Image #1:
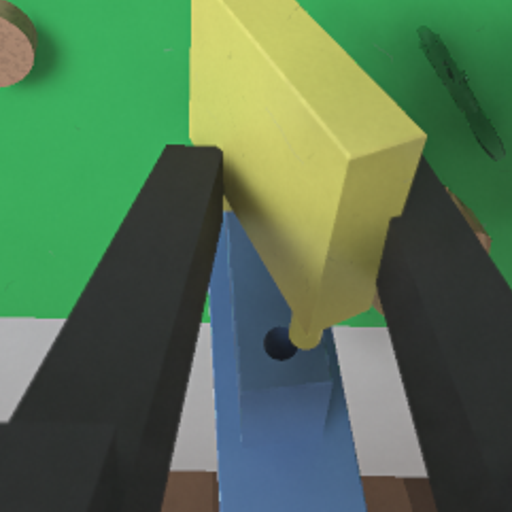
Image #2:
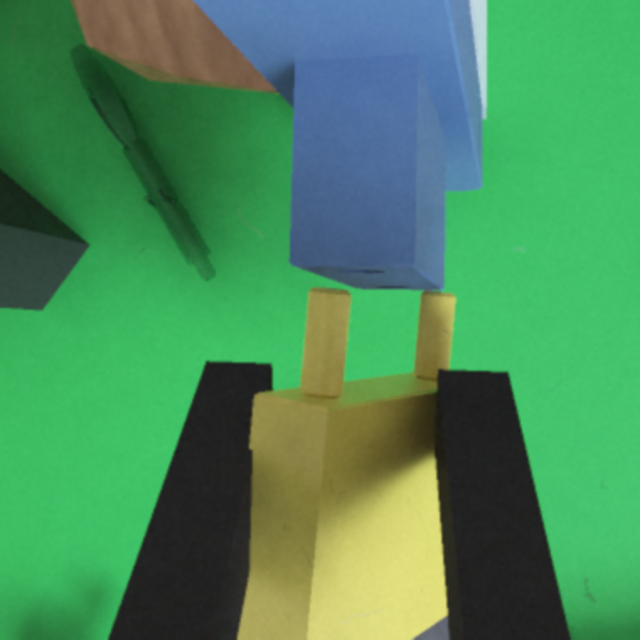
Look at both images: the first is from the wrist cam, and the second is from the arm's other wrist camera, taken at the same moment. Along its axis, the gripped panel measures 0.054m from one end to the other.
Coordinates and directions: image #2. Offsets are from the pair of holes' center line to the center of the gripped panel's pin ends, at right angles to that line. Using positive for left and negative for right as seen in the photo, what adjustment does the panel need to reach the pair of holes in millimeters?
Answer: +1.7 mm
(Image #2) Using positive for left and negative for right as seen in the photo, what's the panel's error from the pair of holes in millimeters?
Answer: -1.7 mm
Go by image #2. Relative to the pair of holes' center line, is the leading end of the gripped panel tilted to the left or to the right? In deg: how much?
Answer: Right, 4°
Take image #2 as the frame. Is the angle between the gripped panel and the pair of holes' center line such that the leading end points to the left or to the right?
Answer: Right
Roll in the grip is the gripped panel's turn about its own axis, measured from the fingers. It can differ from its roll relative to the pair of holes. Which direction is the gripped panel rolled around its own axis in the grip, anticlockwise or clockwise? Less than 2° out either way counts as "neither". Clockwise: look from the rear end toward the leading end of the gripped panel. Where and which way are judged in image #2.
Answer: Anticlockwise
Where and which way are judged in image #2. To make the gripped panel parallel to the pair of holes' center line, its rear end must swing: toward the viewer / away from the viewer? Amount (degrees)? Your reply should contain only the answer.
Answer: Toward, 5°
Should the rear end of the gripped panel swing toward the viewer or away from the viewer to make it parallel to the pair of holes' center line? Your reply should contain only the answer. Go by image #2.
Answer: Toward
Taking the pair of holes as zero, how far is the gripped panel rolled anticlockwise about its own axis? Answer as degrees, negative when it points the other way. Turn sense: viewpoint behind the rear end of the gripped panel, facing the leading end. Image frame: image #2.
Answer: 20
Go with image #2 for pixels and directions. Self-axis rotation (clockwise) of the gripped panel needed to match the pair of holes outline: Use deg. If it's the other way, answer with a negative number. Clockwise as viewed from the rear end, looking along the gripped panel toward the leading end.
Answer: 20
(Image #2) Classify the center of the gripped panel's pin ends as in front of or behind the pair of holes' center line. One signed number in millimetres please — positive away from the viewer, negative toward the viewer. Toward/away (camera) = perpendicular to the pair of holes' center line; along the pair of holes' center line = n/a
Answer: -1.6
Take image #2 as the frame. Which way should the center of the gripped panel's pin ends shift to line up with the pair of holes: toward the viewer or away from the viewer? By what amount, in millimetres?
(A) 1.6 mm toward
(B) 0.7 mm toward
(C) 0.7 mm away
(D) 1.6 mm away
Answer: D
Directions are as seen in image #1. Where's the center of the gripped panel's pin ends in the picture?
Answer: [261, 263]
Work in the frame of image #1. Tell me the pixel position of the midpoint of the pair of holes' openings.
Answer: [270, 261]
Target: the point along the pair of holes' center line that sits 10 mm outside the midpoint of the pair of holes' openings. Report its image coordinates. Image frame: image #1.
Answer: [271, 232]
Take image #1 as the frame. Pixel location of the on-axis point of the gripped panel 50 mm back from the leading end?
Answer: [290, 59]
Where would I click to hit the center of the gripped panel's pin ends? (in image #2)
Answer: [390, 290]
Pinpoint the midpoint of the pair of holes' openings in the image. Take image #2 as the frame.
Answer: [379, 280]
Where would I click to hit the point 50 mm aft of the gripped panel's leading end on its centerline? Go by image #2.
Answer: [360, 615]
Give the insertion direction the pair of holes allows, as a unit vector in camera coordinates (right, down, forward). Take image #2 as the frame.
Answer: [0.03, -0.99, 0.11]
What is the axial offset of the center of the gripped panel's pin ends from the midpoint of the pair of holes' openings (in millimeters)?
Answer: 1.6 mm
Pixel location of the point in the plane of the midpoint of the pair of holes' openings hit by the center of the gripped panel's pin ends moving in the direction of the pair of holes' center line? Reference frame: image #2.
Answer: [390, 279]
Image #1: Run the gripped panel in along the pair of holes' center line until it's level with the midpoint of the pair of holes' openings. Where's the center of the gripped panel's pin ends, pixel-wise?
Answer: [261, 268]
